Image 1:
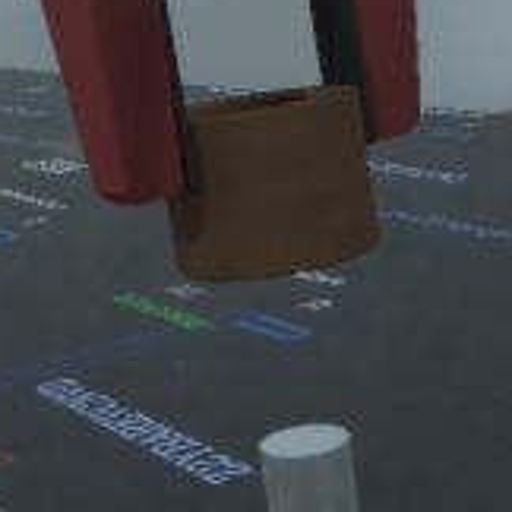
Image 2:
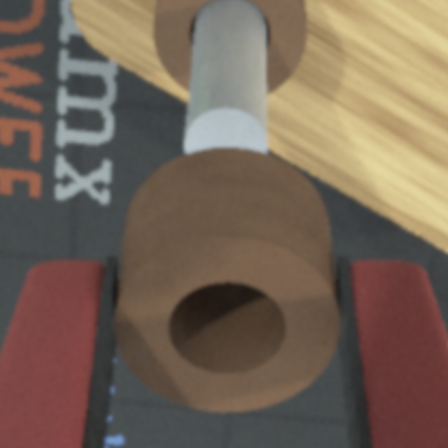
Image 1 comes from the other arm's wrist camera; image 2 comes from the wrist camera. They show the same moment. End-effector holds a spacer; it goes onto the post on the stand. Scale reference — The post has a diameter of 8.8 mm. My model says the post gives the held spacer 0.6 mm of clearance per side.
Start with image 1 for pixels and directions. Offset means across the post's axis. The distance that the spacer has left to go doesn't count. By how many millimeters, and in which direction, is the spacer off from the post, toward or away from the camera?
0.9 mm toward the camera
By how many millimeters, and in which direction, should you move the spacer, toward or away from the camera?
0.9 mm away from the camera
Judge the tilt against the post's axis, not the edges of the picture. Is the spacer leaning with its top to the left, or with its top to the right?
Top to the left
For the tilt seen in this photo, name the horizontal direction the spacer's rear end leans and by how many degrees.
Left, 1.9°
